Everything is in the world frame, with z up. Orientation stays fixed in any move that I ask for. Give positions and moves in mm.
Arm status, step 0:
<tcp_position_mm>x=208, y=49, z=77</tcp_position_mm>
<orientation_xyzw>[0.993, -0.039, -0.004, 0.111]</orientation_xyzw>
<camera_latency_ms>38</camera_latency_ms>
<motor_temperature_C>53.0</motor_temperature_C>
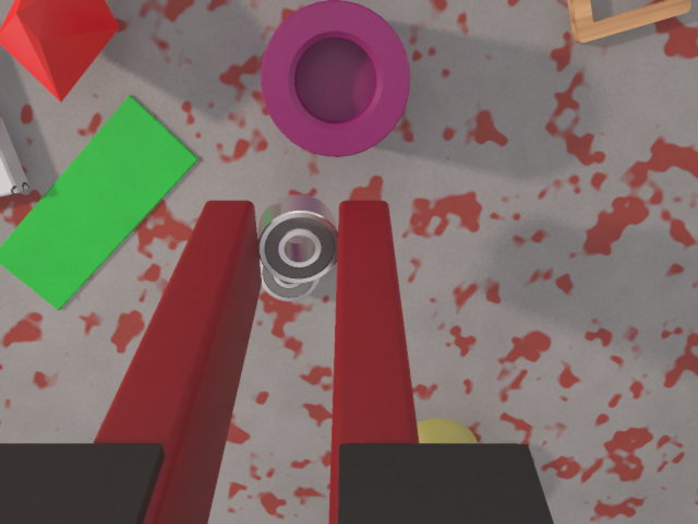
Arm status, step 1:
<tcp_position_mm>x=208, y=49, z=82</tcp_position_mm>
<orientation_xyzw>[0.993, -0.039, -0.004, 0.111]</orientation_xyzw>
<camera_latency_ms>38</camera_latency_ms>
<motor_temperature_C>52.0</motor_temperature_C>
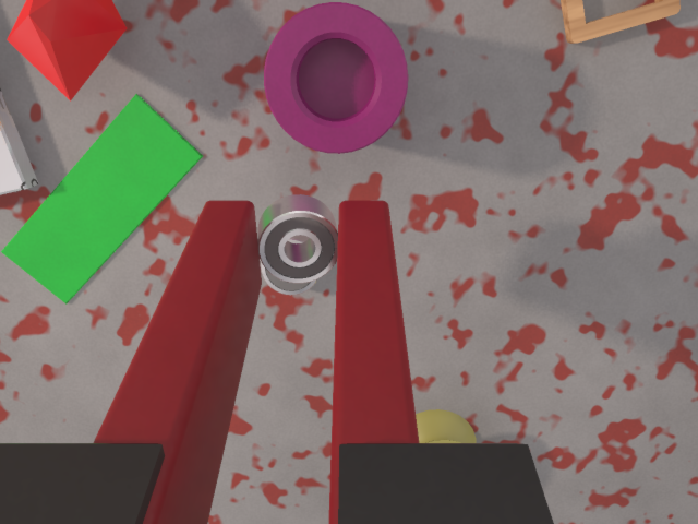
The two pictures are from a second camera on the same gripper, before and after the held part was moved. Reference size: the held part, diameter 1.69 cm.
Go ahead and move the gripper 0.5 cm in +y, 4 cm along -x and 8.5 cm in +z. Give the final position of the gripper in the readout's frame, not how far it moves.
x=168, y=54, z=167
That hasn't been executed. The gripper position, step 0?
x=208, y=49, z=77
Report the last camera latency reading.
38 ms
